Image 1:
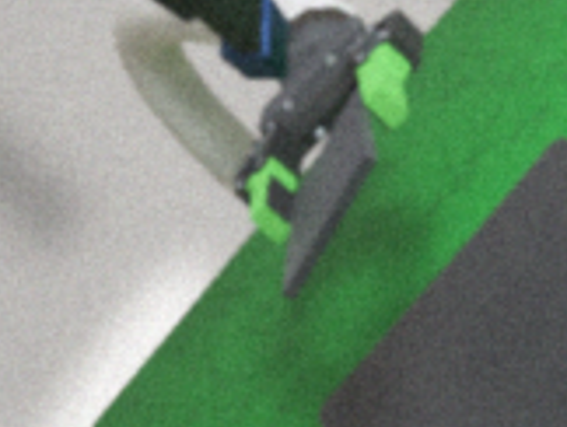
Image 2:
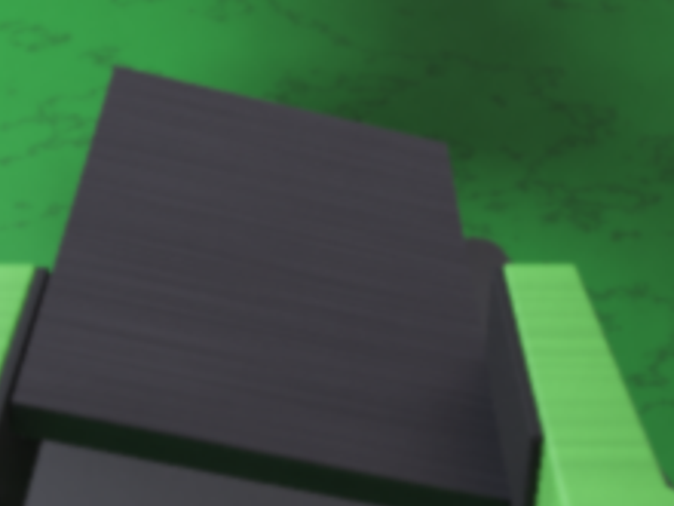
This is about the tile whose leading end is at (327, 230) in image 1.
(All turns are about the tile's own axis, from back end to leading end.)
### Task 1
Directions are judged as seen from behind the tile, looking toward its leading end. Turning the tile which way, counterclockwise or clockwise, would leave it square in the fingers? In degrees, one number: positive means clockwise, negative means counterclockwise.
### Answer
-15
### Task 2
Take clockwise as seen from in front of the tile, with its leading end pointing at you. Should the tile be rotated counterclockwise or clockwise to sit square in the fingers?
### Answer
Clockwise
